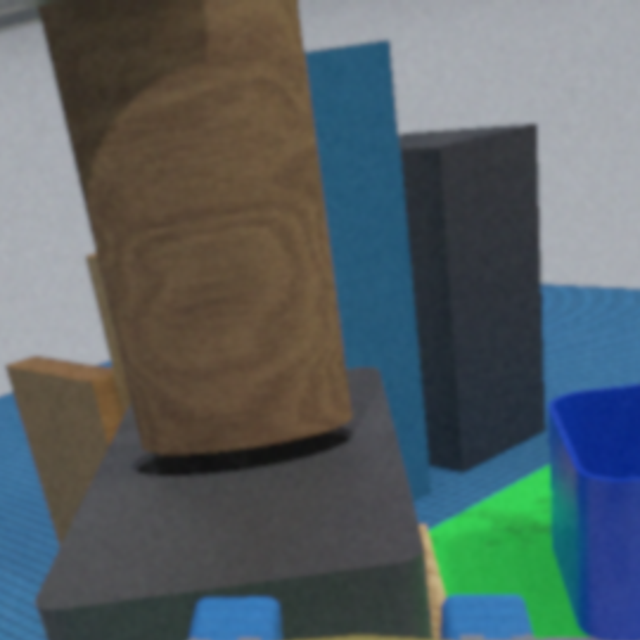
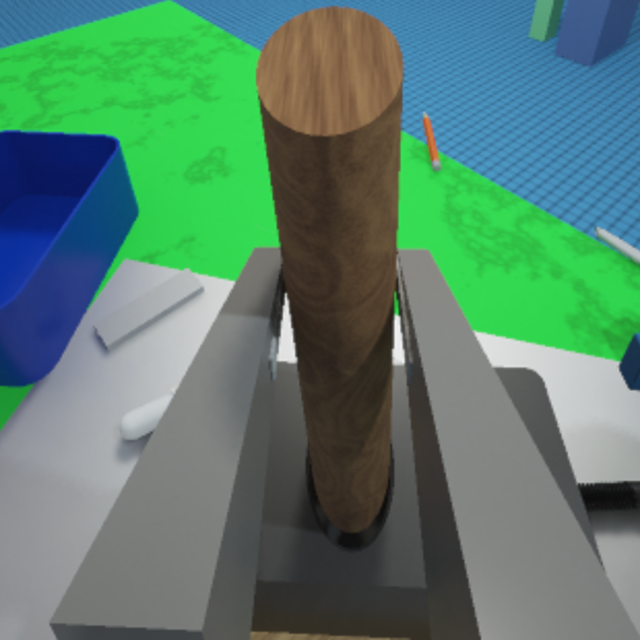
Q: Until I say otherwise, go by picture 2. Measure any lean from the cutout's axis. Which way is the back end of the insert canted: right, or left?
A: It's canted left.

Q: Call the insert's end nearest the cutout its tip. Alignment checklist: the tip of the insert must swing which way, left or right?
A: left

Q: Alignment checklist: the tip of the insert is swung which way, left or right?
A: right

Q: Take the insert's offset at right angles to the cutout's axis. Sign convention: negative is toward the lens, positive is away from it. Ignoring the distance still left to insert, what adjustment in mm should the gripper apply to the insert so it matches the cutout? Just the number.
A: -1.4
